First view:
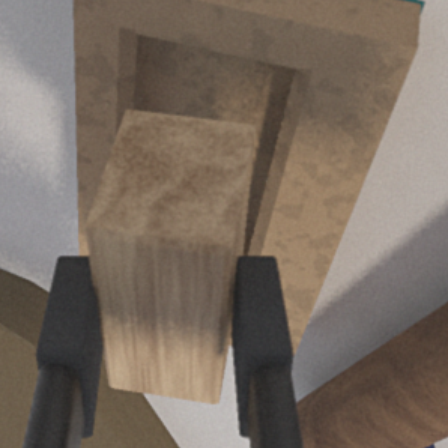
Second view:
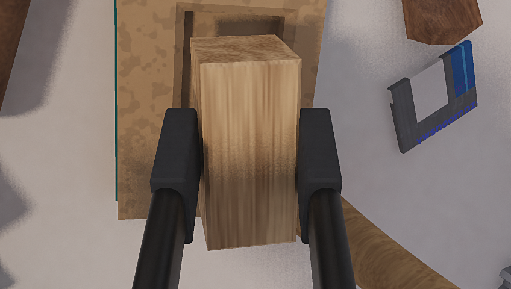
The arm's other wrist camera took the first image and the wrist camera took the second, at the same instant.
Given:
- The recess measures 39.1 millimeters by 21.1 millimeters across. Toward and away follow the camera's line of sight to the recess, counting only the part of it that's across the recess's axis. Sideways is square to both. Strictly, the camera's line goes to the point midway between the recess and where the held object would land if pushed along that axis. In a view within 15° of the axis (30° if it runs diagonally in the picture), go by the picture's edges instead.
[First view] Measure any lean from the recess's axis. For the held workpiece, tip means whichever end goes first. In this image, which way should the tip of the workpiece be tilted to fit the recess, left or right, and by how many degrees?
Right, 2 degrees

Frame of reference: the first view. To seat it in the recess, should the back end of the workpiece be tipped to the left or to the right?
left

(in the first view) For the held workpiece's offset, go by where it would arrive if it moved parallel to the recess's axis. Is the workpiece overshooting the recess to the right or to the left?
right

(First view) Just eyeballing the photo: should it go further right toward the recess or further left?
It should go further left.

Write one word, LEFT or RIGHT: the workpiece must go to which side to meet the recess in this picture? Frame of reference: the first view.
LEFT

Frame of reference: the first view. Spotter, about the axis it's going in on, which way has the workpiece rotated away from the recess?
Counterclockwise

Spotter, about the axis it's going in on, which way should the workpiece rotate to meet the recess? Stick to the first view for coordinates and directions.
Clockwise
